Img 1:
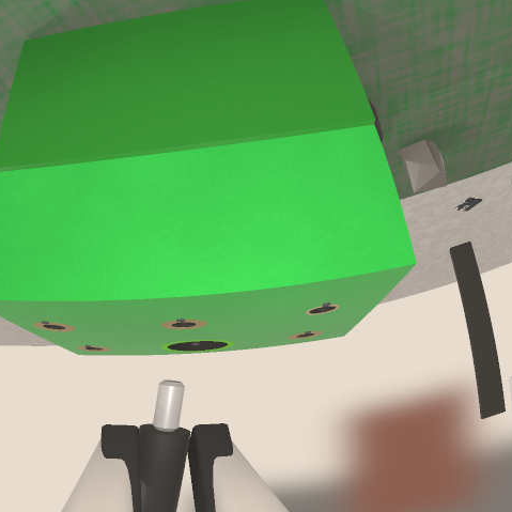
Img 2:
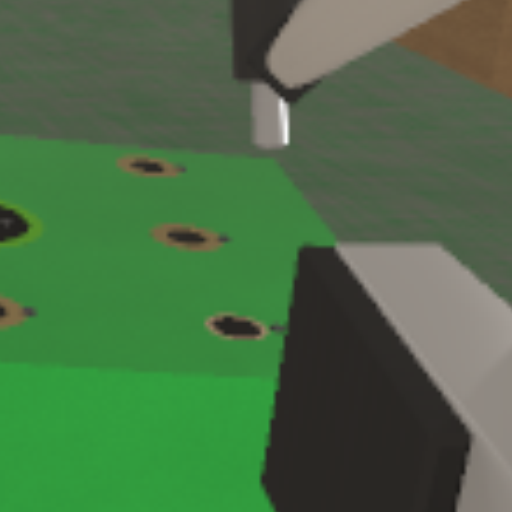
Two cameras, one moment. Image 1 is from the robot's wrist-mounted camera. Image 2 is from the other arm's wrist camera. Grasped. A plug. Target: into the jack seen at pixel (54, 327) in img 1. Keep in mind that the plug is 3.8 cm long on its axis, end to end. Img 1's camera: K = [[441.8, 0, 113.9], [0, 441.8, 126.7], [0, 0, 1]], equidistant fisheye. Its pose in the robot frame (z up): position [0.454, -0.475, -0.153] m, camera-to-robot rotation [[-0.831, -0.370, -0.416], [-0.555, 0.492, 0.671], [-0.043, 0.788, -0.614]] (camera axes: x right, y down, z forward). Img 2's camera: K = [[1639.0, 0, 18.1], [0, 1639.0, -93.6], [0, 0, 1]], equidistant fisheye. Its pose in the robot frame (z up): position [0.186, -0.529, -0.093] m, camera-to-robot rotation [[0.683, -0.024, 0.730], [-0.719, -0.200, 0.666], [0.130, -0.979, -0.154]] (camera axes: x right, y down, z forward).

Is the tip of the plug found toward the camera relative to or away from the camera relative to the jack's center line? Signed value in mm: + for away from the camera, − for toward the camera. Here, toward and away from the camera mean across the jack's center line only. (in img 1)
-20

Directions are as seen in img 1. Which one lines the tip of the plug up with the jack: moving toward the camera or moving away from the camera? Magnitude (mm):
Away, 20 mm

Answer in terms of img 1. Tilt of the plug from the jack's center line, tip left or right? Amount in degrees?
Right, 6°

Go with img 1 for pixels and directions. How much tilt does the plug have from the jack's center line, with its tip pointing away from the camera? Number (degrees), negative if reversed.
-12
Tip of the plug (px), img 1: (172, 381)
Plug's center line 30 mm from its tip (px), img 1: (151, 507)
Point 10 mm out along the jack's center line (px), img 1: (50, 363)
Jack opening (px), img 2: (148, 166)
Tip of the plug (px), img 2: (271, 147)
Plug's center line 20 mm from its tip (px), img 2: (266, 17)
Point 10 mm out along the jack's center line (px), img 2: (156, 111)
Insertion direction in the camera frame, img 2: [-0.13, 0.98, 0.15]
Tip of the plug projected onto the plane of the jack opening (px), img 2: (255, 239)
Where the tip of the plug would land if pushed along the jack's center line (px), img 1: (172, 314)

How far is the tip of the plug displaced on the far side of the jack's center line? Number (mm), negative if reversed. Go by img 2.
-29

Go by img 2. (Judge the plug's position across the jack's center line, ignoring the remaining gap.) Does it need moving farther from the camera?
Yes.
